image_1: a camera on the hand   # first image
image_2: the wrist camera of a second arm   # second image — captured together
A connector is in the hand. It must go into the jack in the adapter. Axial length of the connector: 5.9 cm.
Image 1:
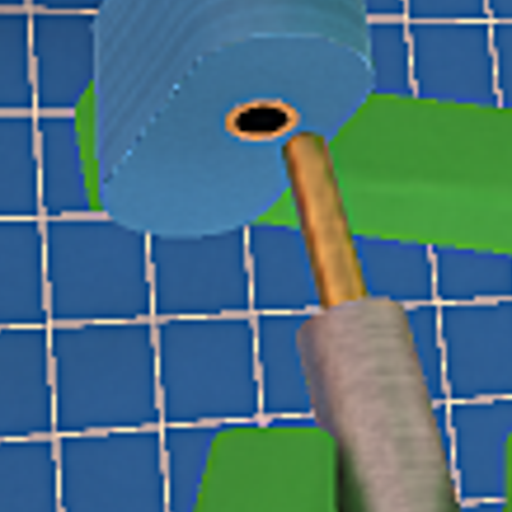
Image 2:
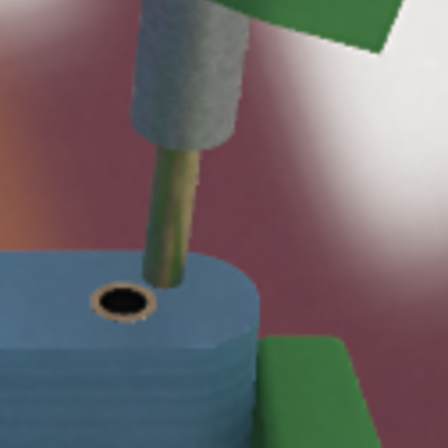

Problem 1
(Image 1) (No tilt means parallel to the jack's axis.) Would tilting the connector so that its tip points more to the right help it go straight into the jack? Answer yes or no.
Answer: yes

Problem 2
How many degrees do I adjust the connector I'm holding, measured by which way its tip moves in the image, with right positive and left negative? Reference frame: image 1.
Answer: 7°

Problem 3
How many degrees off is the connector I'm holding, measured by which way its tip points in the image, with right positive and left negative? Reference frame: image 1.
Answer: -7°

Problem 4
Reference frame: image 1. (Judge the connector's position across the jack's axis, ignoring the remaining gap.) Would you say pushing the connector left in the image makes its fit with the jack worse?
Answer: No

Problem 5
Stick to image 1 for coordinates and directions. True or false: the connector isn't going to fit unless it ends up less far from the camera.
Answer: False

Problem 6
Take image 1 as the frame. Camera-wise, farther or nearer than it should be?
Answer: Nearer

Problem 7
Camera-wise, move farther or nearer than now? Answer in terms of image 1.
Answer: Farther
